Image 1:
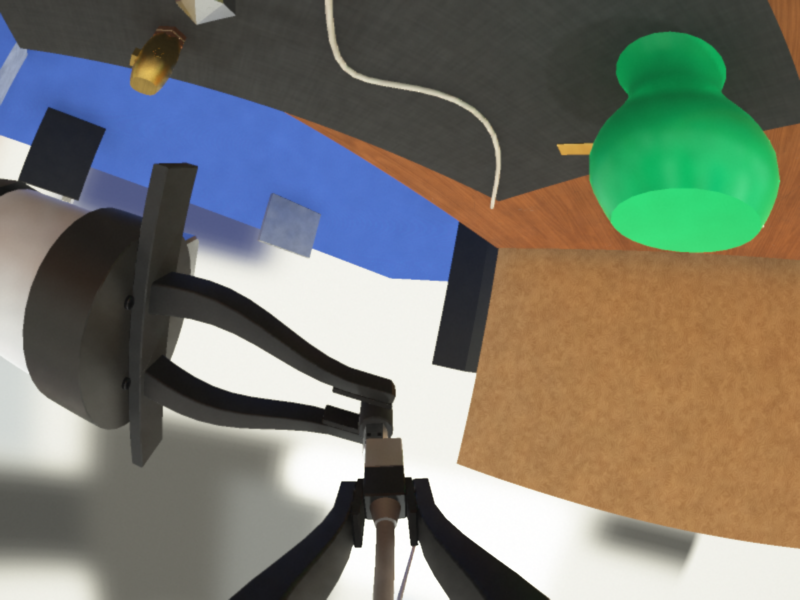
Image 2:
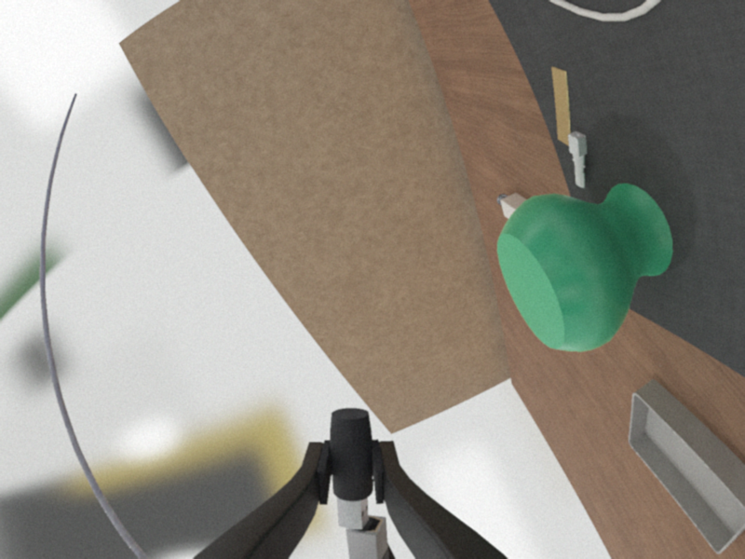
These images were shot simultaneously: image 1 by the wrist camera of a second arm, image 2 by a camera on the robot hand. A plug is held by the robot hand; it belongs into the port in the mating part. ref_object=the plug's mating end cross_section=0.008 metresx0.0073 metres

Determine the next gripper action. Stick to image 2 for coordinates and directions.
Tilt the plug's tail end 2.5° to the left, pivoting on its tip. Move the plug 4 mm to the right and 2 mm away from the viewer. Then guide it straight in.
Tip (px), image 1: (374, 454)
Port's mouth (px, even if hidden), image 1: (384, 451)
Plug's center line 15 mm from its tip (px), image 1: (375, 426)
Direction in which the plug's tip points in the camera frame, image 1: [0.03, 0.32, -0.95]
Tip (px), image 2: (354, 522)
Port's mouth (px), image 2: (366, 523)
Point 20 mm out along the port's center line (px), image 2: (361, 472)
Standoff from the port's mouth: 2 mm
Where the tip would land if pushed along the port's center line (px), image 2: (355, 527)
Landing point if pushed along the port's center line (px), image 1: (374, 458)

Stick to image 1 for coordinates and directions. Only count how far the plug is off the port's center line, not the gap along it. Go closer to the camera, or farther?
Closer.

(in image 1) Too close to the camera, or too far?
Too far.
